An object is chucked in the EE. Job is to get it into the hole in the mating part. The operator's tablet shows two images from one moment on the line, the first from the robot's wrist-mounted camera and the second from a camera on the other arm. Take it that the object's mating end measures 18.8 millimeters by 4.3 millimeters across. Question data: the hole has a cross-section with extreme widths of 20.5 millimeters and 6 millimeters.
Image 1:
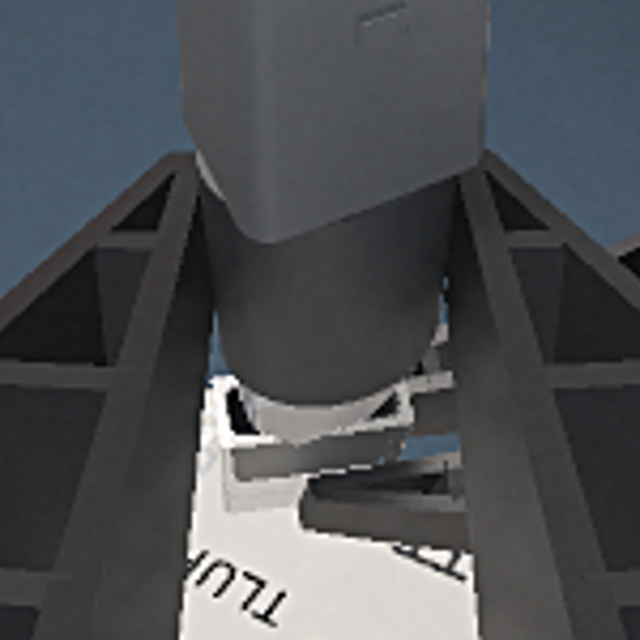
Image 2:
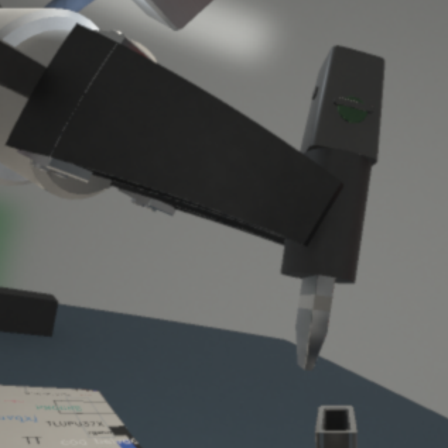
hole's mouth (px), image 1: (312, 401)
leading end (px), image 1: (330, 424)
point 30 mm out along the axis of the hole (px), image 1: (324, 305)
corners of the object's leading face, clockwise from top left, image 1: (289, 431), (362, 402), (370, 416), (296, 446)
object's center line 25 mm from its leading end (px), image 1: (330, 310)
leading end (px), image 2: (304, 367)
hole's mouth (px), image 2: (336, 418)
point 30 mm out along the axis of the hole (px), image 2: (335, 300)
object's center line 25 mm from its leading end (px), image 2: (318, 268)
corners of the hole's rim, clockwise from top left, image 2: (325, 408), (346, 408), (349, 430), (323, 430)
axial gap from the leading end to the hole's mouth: 13 mm
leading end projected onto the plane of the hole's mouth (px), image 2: (305, 418)
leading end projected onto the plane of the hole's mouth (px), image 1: (324, 458)

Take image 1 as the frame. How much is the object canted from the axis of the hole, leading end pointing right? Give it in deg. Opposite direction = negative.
4.1

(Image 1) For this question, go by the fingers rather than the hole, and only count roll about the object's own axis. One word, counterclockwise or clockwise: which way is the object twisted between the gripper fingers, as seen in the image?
counterclockwise

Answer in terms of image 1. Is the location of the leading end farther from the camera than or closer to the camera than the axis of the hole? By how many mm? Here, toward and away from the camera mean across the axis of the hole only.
7 mm closer

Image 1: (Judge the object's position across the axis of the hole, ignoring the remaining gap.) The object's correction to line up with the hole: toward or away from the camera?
Away

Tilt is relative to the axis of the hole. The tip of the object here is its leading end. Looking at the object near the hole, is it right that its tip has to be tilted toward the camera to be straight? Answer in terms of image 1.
No

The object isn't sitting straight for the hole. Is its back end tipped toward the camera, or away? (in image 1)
Away

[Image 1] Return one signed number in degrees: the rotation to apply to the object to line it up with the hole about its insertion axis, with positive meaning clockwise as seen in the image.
15.3

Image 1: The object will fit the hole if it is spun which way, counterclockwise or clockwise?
clockwise
